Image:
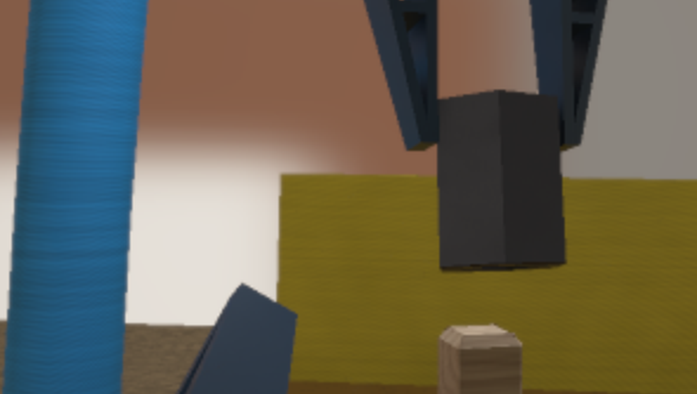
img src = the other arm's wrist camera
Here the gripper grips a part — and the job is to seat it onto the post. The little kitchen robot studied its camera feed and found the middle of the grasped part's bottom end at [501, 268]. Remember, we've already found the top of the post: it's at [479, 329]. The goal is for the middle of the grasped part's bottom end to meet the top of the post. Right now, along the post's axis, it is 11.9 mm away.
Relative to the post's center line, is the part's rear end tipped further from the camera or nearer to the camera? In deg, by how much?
further, 10 deg

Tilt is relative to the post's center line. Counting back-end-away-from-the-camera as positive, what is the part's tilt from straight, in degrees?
10 degrees

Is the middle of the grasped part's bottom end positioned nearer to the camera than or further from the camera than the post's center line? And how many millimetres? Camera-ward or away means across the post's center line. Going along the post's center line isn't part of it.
Unclear from this view: probably between 6.0 mm nearer and 5.0 mm further. A closer look or another angle would help.

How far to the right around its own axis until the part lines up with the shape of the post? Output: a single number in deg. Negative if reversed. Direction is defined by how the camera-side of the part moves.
-12

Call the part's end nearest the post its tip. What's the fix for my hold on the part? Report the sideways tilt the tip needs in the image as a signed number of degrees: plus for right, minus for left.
-3°

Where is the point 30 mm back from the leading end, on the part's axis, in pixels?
[495, 110]

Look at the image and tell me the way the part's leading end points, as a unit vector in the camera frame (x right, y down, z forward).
[0.04, 0.97, -0.23]

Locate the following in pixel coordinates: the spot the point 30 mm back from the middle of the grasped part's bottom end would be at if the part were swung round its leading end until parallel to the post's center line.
[503, 107]

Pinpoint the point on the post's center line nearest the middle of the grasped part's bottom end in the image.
[480, 266]

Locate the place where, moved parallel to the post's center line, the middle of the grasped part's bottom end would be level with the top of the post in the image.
[500, 333]
